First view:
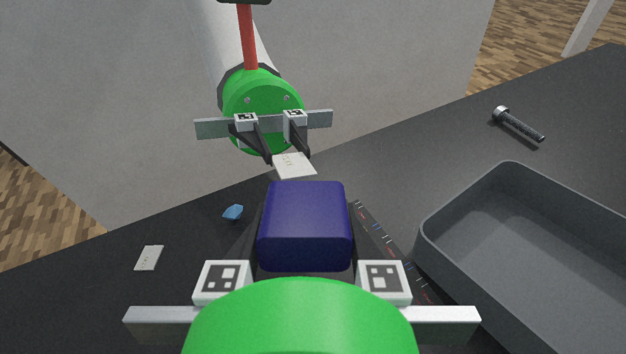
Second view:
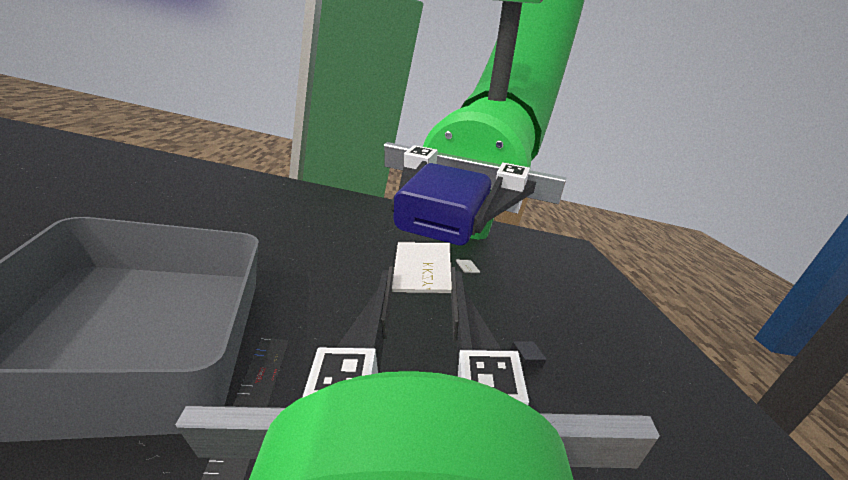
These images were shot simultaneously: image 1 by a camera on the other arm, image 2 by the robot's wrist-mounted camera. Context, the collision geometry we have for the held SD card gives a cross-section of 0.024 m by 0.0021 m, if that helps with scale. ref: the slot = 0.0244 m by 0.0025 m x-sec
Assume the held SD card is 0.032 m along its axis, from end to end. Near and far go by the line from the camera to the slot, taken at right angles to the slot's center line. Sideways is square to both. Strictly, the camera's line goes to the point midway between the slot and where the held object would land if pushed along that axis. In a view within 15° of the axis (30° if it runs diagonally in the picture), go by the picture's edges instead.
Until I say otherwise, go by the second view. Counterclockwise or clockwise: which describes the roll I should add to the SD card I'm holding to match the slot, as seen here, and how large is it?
Clockwise, 3°.

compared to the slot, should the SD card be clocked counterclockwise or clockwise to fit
clockwise

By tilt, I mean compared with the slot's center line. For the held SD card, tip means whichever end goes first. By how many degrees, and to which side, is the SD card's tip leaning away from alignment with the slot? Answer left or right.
19 degrees, left

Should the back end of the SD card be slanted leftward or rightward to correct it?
It should be slanted leftward.

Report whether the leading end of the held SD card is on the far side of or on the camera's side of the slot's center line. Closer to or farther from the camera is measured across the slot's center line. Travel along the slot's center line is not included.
Camera's side

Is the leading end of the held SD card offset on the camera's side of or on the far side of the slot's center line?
Camera's side
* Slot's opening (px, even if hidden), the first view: (300, 200)
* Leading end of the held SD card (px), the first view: (299, 177)
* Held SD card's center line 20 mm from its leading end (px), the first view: (291, 162)
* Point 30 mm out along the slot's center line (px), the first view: (302, 171)
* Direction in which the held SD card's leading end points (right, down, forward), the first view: [0.34, 0.52, -0.78]
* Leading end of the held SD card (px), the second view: (423, 244)
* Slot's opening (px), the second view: (436, 225)
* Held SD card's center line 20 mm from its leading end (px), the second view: (422, 271)
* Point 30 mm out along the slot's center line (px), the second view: (413, 256)
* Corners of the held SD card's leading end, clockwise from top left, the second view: (398, 242), (449, 242), (449, 246), (398, 245)
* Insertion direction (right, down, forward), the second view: [0.36, -0.50, 0.78]
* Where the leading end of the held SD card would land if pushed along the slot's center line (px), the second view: (438, 223)
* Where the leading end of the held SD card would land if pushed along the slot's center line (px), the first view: (298, 198)
